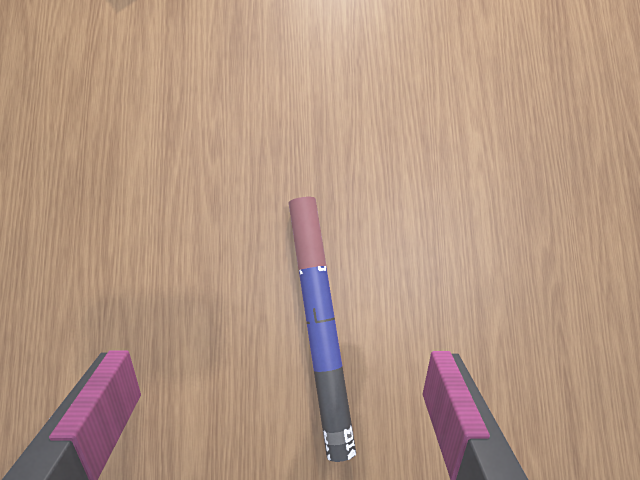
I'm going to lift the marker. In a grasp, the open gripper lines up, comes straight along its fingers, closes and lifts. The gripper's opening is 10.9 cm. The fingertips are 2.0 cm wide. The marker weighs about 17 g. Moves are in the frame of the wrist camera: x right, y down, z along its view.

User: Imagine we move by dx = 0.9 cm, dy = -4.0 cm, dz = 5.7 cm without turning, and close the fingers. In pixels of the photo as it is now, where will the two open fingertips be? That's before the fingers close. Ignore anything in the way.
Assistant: [207, 257] and [411, 259]

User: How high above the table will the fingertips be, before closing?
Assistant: 2.2 cm

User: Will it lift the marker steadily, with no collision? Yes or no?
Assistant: No

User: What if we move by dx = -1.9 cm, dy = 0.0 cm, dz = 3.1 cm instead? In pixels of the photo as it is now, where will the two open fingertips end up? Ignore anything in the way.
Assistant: [130, 348] and [366, 348]

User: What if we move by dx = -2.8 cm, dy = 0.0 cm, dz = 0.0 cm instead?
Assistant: [61, 373] and [353, 373]
